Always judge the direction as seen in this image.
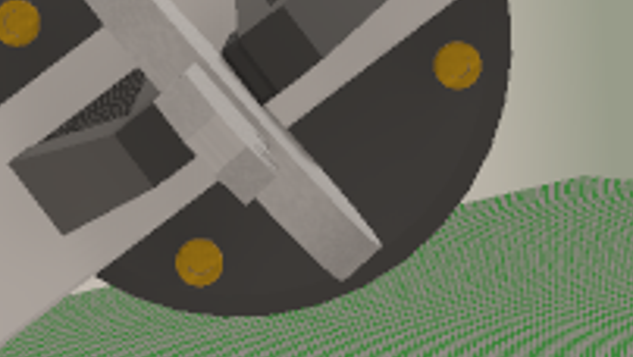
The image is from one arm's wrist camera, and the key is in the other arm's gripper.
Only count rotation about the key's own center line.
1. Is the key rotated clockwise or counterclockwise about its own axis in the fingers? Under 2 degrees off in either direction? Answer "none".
counterclockwise
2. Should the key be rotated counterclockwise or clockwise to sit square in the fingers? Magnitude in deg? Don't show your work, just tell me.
clockwise, 4.5 degrees
